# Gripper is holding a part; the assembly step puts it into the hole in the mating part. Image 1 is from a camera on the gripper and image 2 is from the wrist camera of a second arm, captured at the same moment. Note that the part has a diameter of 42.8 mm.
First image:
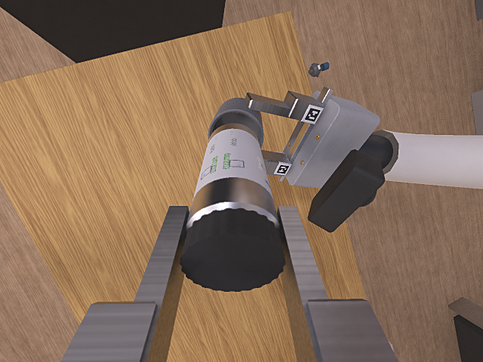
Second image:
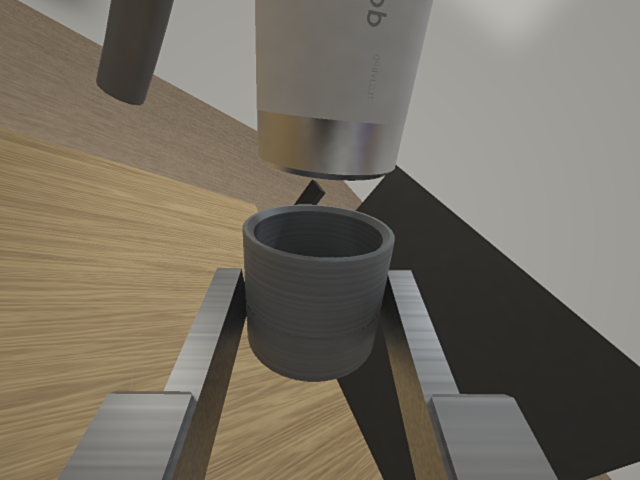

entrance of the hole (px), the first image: (235, 138)
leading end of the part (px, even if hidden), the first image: (233, 147)
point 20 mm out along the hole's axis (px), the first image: (233, 147)
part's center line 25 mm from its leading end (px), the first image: (233, 162)
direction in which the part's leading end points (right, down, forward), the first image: [-0.02, -0.57, 0.82]
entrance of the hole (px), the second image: (319, 225)
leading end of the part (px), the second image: (325, 163)
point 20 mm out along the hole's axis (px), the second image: (323, 167)
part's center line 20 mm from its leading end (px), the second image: (333, 93)
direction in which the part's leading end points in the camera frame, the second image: [-0.09, 0.89, 0.46]
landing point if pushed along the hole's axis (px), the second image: (320, 224)
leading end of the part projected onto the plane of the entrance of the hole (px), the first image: (235, 137)
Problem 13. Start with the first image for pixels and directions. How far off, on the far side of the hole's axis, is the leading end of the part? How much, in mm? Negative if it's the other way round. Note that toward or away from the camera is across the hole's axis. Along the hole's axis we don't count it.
-0.7
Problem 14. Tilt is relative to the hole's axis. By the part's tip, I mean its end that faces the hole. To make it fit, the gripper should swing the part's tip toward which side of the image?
Right
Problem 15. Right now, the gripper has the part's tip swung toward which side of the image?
Left
